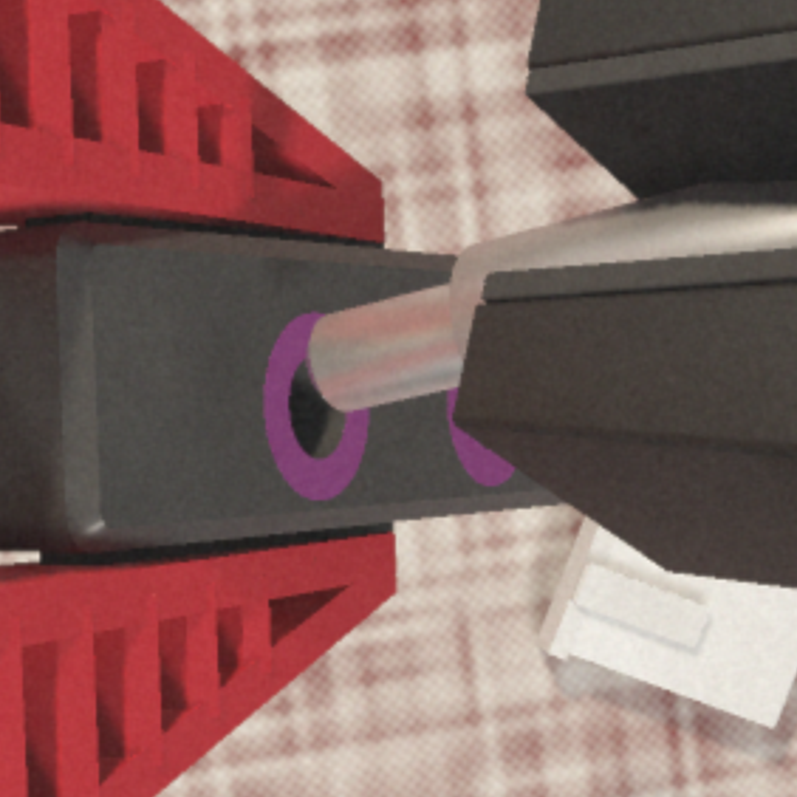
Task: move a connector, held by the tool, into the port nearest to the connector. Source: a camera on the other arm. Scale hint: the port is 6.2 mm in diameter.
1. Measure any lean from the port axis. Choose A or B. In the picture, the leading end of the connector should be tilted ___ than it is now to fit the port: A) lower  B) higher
B

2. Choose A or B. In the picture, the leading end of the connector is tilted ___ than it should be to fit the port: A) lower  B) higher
A

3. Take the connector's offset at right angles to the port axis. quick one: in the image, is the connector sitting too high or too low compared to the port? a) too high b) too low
a

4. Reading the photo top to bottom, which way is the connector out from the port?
Toward the top

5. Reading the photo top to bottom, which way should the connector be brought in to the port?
Toward the bottom

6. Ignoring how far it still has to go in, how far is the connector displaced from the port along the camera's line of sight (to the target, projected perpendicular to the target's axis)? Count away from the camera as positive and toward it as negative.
-5 mm
